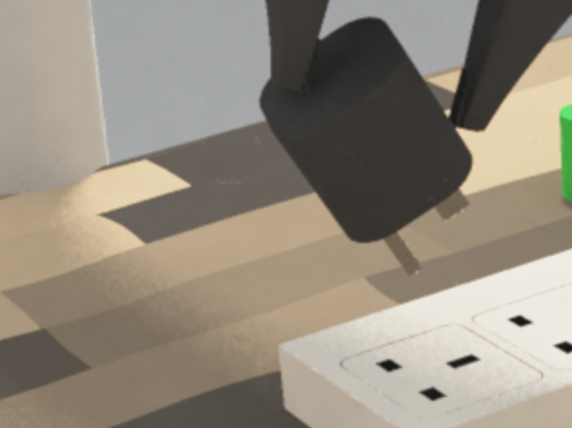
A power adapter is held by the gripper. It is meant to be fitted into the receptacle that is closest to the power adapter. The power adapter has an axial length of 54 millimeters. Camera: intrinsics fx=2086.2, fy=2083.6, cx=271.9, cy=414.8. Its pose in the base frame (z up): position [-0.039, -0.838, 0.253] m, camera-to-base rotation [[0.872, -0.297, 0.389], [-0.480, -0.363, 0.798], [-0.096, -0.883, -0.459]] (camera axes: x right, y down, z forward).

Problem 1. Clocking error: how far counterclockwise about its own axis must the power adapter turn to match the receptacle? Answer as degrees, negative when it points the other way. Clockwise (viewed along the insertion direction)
18

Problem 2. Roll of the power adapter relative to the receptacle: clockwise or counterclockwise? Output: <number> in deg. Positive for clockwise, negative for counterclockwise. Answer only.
18

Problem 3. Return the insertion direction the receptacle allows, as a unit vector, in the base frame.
[0.00, 0.00, -1.00]

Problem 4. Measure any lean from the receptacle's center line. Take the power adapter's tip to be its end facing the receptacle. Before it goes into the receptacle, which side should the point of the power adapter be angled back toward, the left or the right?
It should be angled back toward the left.

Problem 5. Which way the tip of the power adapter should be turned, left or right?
It should be turned to the left.

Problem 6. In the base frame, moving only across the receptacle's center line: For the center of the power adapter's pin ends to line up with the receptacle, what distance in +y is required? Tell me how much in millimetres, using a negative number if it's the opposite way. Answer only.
0.2

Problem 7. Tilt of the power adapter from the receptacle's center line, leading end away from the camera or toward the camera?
Away

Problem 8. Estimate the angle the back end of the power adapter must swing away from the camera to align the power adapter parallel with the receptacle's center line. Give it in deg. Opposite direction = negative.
15

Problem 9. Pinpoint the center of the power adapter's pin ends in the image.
(431, 226)

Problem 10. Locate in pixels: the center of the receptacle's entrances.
(440, 369)

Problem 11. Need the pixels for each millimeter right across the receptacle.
3.7

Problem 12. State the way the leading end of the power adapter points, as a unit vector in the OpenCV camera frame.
[0.51, 0.63, 0.58]

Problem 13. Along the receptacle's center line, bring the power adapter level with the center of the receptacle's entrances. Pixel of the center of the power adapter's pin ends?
(441, 369)

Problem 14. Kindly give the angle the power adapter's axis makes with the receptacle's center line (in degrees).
29 degrees
